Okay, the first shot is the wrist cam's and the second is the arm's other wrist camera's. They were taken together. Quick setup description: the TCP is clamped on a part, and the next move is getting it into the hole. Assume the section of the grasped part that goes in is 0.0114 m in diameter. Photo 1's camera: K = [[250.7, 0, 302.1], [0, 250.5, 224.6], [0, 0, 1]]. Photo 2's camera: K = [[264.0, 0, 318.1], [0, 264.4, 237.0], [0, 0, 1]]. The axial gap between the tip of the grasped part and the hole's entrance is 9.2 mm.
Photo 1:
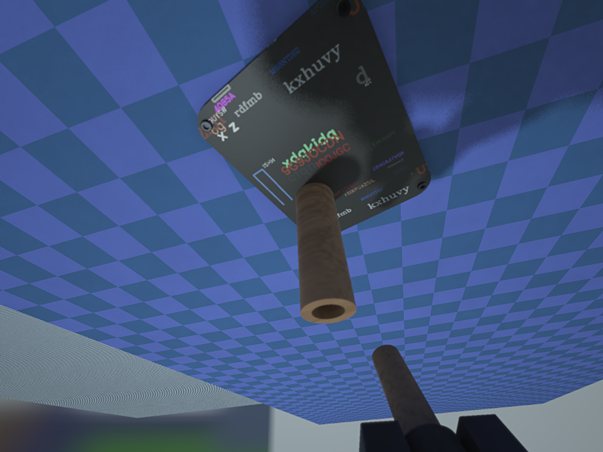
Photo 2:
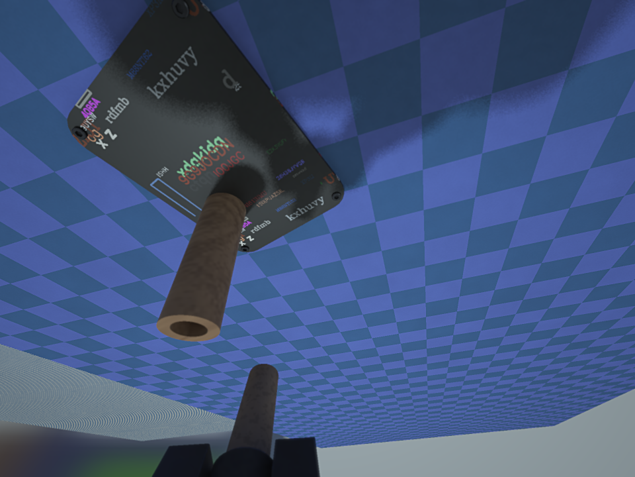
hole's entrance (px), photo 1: [328, 312]
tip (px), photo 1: [385, 356]
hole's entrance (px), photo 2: [189, 329]
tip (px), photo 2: [263, 375]
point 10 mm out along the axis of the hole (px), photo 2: [179, 361]
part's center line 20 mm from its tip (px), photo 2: [253, 429]
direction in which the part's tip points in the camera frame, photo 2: [-0.04, -0.28, 0.96]
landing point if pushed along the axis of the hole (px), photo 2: [266, 349]
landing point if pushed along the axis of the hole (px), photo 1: [379, 331]

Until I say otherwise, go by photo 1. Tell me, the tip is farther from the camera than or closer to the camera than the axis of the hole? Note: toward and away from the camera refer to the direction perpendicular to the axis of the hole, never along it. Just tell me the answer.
farther

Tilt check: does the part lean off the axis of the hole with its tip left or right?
left

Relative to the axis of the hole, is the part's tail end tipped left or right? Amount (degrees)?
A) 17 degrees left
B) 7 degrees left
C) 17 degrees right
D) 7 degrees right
D

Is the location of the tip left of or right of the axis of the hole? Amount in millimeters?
17.0 mm right

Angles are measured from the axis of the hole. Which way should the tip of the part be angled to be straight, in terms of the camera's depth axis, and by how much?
Toward the camera, 29°

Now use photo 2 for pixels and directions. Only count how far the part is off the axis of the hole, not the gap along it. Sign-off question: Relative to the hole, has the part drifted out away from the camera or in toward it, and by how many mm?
Out away from the camera, 12.5 mm

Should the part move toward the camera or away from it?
toward

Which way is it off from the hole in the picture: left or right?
Right

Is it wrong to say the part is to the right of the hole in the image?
No
